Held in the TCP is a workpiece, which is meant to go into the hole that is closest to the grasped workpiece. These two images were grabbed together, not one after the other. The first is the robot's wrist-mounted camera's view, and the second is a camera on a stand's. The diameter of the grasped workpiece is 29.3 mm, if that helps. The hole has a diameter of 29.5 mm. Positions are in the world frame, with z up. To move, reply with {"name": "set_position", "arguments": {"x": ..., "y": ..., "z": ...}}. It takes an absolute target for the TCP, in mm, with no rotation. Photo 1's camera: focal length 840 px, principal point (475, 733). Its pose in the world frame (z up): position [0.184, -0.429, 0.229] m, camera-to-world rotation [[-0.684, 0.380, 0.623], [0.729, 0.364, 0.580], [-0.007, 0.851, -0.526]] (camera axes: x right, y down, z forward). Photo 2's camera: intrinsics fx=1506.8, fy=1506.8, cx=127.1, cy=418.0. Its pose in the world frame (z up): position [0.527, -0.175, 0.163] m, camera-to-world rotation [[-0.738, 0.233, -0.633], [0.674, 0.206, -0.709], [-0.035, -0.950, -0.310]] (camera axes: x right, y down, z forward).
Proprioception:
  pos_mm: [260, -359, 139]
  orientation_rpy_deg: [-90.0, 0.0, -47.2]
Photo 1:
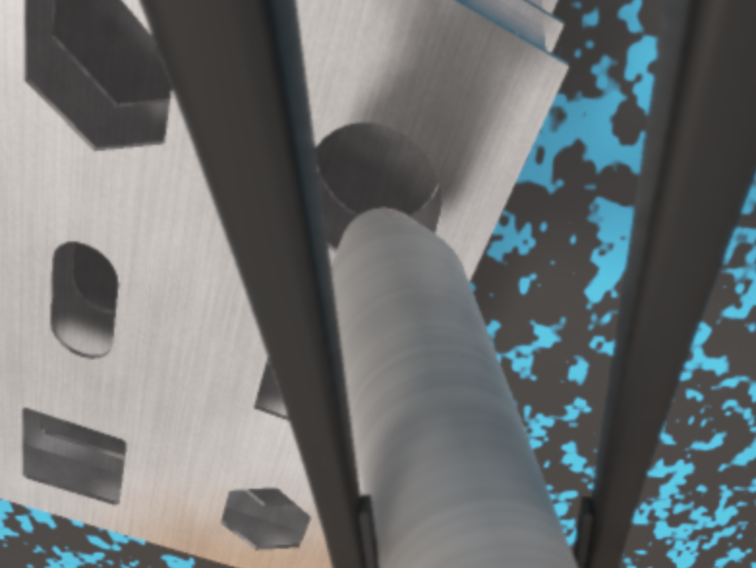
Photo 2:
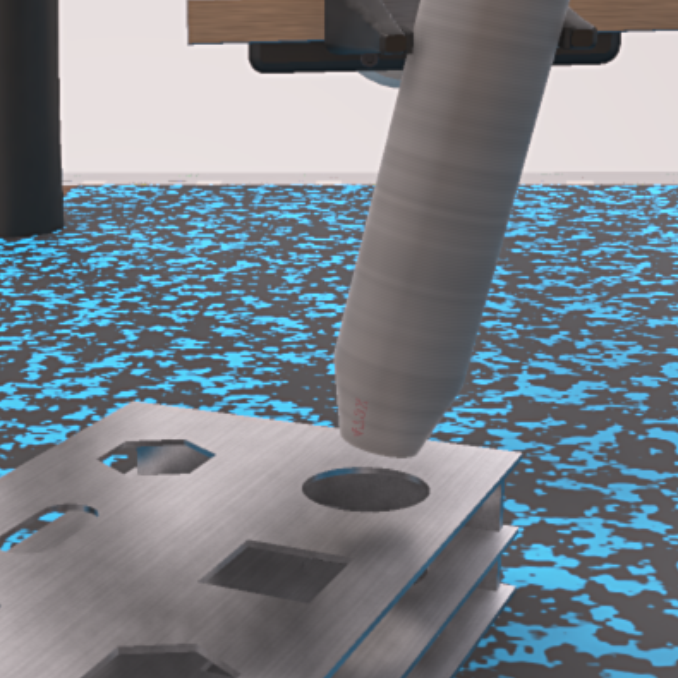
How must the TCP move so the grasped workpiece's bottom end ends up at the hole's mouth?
{"name": "set_position", "arguments": {"x": 259, "y": -364, "z": 126}}
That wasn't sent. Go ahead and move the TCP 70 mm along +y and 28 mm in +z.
{"name": "set_position", "arguments": {"x": 260, "y": -289, "z": 167}}
